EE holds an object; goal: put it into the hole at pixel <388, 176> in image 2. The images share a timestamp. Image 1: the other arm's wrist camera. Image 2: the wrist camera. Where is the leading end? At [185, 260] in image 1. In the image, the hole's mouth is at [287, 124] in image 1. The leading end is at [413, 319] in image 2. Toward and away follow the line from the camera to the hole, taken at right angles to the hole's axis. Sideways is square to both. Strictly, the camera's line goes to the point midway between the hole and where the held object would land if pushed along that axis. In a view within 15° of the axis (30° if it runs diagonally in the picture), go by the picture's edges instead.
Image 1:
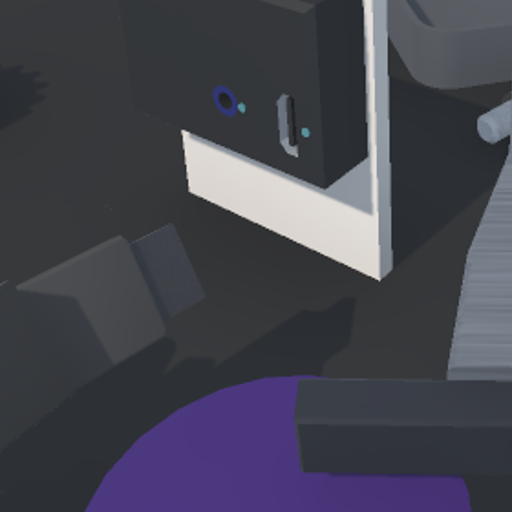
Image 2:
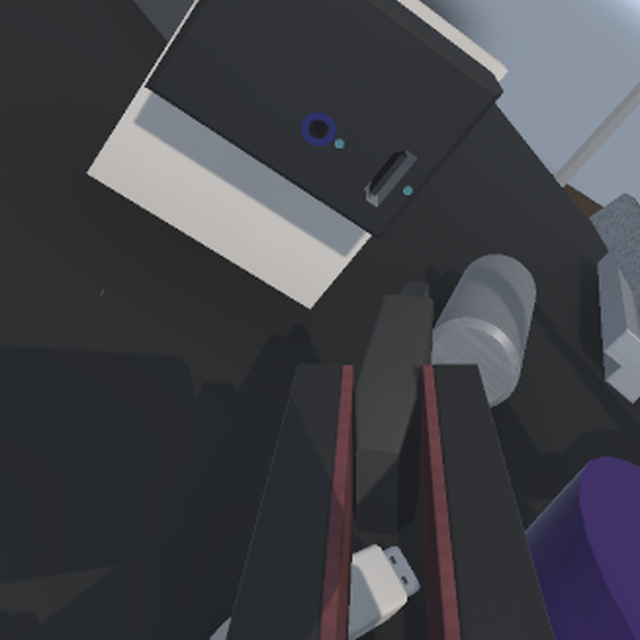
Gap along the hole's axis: 37 mm
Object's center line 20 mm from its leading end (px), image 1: [78, 319]
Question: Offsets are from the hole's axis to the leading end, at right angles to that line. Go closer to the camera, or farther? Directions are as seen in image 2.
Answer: Closer.
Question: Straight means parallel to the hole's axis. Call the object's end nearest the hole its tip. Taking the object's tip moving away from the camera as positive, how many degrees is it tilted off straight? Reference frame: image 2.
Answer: 7°
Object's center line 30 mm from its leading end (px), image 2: [388, 435]
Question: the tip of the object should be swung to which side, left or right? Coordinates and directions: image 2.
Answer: left
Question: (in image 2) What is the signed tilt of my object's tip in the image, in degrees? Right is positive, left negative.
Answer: 8°
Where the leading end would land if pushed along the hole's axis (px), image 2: [406, 219]
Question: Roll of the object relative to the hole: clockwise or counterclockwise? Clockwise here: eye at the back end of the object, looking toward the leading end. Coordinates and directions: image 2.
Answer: Counterclockwise
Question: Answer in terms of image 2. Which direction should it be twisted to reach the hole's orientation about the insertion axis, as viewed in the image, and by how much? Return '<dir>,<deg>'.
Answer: clockwise,37
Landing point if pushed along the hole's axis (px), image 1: [322, 161]
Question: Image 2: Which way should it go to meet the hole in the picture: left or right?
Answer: Left
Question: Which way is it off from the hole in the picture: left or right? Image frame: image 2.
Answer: Right
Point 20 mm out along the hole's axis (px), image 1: [217, 170]
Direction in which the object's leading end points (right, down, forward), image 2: [0.14, -0.28, 0.95]
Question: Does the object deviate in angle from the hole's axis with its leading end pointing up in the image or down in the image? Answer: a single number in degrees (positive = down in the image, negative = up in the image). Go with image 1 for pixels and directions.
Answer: 7
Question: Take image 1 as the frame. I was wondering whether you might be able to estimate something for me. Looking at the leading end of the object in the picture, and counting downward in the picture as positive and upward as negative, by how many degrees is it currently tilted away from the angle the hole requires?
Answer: +7°
